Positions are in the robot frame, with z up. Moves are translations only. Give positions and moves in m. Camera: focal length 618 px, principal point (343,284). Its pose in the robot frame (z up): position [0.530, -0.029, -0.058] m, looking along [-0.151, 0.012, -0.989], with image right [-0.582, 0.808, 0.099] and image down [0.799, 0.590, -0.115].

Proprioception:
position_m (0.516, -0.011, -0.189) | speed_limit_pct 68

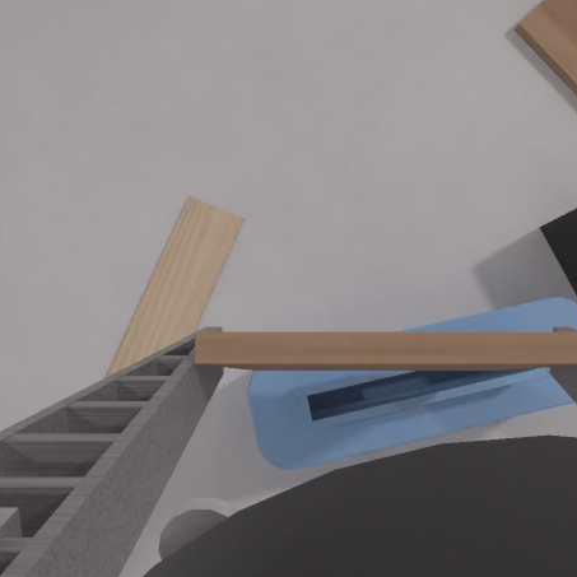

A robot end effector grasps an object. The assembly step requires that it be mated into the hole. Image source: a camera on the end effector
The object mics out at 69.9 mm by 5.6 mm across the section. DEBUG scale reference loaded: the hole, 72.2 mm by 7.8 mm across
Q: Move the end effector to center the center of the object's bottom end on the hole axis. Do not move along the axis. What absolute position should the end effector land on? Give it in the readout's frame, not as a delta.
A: (0.512, 0.006, -0.189)
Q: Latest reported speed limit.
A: 68%
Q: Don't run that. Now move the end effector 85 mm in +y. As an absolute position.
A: (0.516, 0.074, -0.189)
